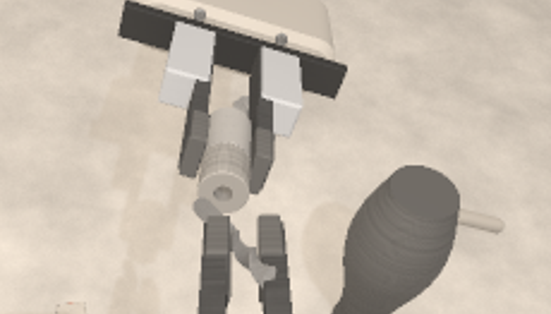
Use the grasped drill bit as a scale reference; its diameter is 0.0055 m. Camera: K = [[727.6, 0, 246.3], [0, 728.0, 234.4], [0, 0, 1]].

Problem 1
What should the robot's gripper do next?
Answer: Tilt the grasped drill bit's back end 16.2 degrees left and 23.8 degrees away from the camera, pivoting on its leading end. Shift the grasped drill bit 6 mm right. Then push it straight in.

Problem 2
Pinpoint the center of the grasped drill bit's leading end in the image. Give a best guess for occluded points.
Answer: [201, 206]

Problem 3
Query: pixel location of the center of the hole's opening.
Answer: [223, 193]

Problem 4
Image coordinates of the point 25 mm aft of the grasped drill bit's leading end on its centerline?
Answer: [224, 230]

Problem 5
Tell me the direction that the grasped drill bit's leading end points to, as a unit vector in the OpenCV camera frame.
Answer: [-0.30, -0.29, 0.91]

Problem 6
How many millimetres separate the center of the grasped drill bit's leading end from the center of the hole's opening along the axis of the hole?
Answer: 6 mm

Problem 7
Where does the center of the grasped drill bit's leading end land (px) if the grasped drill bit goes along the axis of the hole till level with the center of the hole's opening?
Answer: [202, 193]
